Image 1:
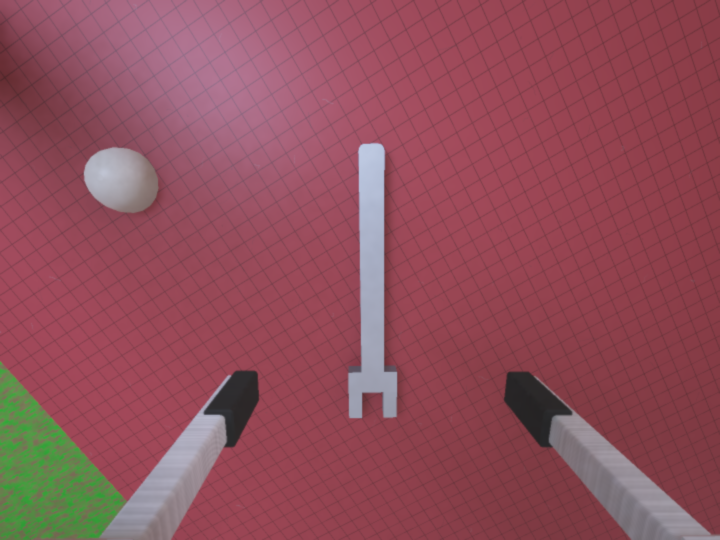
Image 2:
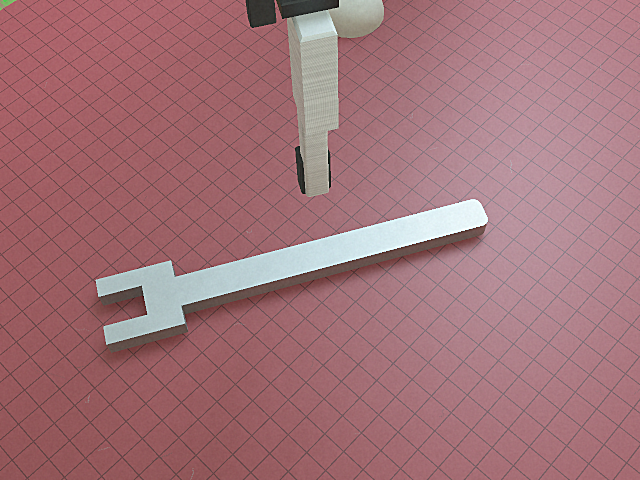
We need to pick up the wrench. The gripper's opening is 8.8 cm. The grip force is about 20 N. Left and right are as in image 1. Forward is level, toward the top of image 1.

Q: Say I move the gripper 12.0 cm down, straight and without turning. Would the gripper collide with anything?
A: No.

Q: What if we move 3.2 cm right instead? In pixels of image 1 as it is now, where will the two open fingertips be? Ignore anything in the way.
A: (349, 385) and (593, 385)

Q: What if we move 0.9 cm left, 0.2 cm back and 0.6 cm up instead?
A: (228, 402) and (487, 403)

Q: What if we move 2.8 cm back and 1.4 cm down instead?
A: (274, 428) and (482, 428)

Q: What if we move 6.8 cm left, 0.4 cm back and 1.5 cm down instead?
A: (101, 374) and (319, 375)
